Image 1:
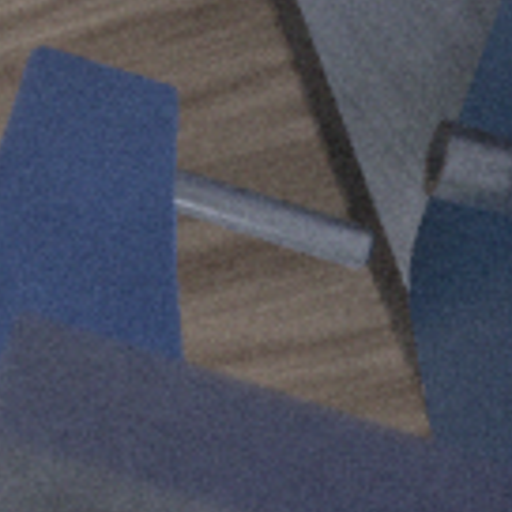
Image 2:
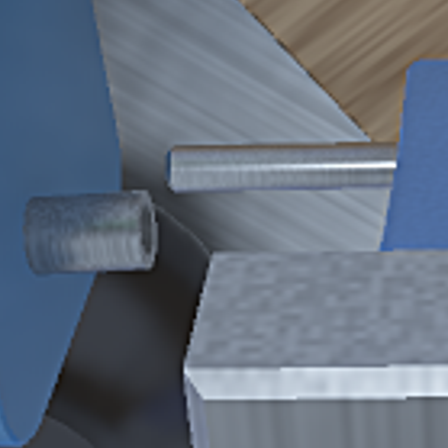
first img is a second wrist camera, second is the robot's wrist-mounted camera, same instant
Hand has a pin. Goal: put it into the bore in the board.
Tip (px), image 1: (368, 249)
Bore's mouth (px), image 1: (436, 157)
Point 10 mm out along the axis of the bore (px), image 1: (341, 132)
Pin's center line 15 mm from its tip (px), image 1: (227, 205)
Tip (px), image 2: (169, 168)
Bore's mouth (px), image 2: (146, 229)
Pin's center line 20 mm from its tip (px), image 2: (379, 165)
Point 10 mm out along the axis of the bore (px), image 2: (245, 223)
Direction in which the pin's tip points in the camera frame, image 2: [-1.00, 0.02, 0.02]
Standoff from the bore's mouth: 0.46 cm
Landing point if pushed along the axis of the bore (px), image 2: (121, 171)
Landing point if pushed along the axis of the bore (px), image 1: (413, 261)
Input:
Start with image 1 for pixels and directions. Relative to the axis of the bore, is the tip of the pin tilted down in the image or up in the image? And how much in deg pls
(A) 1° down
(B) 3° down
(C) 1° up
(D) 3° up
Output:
B
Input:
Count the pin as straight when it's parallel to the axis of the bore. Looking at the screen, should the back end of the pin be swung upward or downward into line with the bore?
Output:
downward
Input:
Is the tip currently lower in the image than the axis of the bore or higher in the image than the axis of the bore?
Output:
Lower
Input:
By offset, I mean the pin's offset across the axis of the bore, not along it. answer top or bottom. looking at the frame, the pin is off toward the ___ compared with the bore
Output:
bottom
